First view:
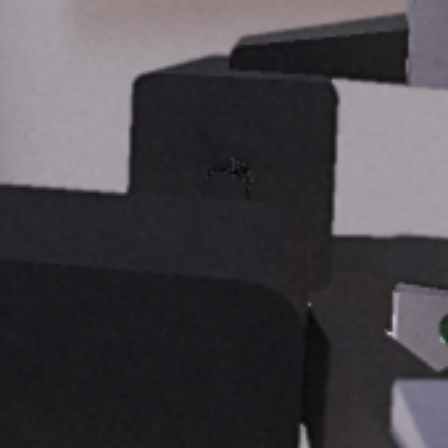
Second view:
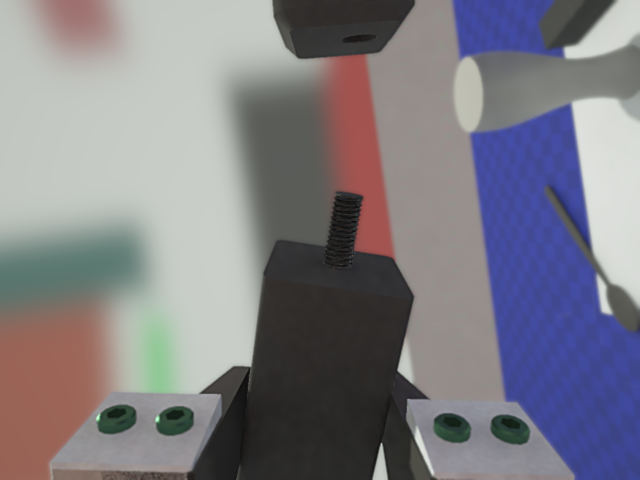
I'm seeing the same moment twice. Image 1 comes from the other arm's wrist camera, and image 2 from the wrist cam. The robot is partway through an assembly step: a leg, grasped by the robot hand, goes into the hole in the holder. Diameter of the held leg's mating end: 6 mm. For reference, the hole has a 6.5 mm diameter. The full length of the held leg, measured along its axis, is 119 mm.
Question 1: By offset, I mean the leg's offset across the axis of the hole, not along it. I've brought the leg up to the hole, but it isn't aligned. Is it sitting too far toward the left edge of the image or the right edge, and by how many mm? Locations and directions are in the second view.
The left edge, 3.5 mm

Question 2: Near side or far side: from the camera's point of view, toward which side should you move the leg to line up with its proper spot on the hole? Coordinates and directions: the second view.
Far side

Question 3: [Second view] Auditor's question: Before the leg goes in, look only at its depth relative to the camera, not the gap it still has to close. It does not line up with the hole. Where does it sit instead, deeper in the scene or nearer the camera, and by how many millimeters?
Nearer the camera, 3.6 mm

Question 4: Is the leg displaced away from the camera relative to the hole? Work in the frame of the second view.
No

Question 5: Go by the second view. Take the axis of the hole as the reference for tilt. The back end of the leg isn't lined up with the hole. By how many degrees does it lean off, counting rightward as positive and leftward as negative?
-13°

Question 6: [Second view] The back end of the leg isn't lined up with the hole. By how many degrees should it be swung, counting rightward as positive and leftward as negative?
+13°

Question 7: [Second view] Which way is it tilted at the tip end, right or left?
right
